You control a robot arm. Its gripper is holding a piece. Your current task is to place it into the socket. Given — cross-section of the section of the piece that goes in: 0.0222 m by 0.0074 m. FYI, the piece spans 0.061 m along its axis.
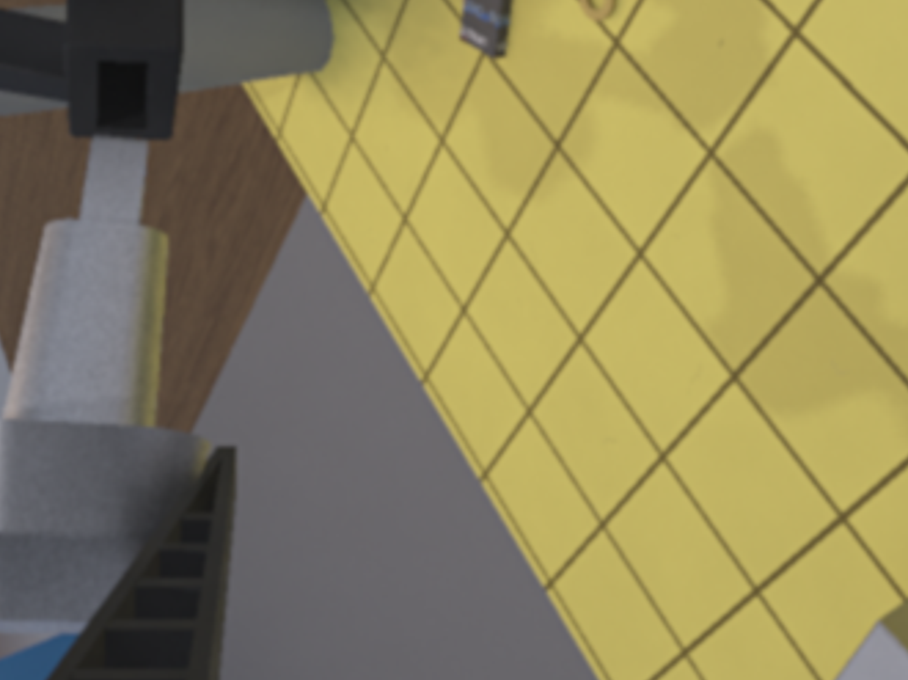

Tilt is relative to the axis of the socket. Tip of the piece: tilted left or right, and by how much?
Right by 6°

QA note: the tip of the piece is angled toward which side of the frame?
Right

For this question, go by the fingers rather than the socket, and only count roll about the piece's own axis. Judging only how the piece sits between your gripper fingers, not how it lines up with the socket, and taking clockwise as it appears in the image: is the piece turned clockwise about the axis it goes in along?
Yes

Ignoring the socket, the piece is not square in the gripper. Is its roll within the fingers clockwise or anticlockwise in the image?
Clockwise
